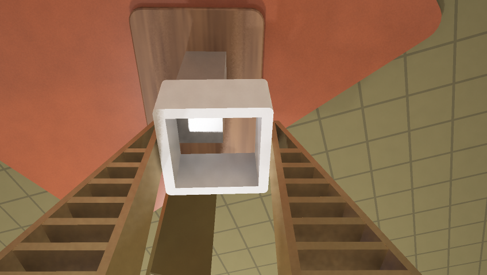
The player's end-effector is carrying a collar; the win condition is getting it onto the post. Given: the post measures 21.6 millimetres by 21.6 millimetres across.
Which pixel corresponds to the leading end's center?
(216, 123)
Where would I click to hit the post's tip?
(197, 122)
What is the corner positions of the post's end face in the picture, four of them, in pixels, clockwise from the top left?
(169, 99), (222, 100), (223, 142), (174, 142)
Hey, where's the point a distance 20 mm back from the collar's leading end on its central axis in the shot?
(215, 152)
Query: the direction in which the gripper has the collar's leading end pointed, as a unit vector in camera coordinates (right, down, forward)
[-0.04, -0.60, 0.80]
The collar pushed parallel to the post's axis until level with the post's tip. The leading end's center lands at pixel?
(216, 121)
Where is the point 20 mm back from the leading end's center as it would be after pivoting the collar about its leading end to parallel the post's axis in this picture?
(213, 151)
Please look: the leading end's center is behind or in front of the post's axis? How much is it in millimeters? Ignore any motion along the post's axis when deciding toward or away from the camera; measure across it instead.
in front, 2.0 mm
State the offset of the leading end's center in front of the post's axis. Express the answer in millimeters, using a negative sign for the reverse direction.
2.0
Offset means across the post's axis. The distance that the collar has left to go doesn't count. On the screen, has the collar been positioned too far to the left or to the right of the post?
It has been positioned too far to the right.
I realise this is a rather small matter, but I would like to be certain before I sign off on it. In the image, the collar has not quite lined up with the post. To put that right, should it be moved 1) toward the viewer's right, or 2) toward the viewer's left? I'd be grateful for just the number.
2
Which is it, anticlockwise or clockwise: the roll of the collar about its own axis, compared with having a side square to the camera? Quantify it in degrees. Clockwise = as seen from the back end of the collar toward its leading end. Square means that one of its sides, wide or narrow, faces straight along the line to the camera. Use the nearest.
anticlockwise, 3.7 degrees
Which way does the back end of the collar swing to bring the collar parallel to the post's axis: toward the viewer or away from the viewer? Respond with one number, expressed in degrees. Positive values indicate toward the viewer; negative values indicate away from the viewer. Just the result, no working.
1.7
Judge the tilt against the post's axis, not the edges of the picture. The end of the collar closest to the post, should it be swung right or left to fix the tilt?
It should be swung right.
